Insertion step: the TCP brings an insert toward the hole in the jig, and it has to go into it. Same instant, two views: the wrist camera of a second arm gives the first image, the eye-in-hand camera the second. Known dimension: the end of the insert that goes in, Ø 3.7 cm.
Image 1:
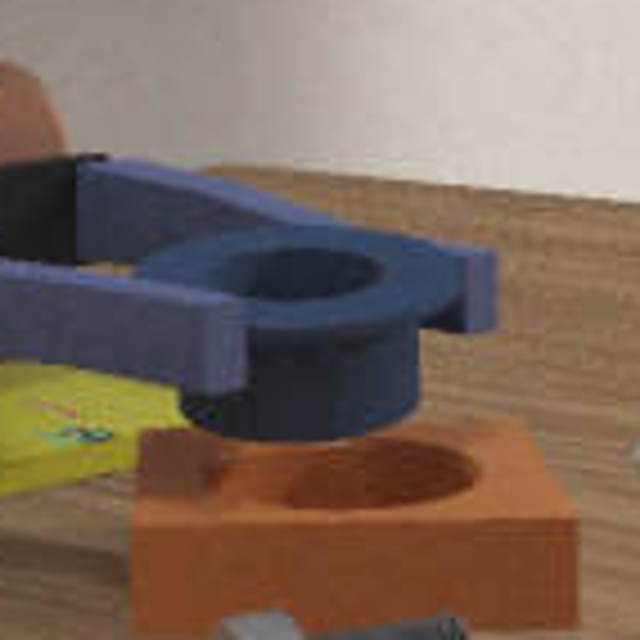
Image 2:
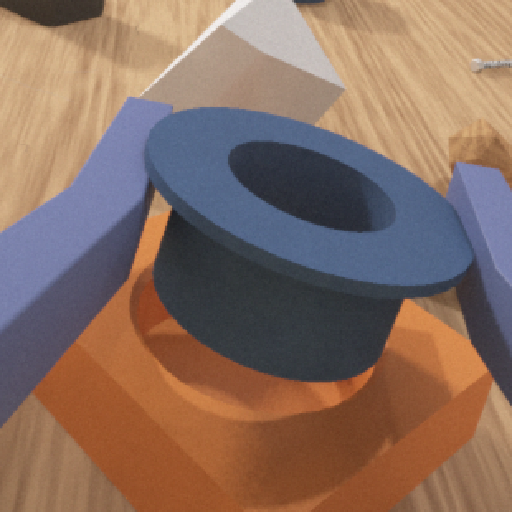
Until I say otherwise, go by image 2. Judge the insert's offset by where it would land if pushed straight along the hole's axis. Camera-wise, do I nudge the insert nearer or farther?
farther

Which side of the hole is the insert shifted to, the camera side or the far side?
The camera side, 9 mm.

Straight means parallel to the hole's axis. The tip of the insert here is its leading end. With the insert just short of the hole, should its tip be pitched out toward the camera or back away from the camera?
Back away from the camera

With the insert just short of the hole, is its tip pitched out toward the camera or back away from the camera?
Out toward the camera

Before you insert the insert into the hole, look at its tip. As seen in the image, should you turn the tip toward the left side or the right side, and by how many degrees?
The right side, 6 degrees

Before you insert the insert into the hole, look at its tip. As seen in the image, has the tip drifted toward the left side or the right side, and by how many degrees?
The left side, 6 degrees

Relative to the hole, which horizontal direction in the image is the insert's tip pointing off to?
Left
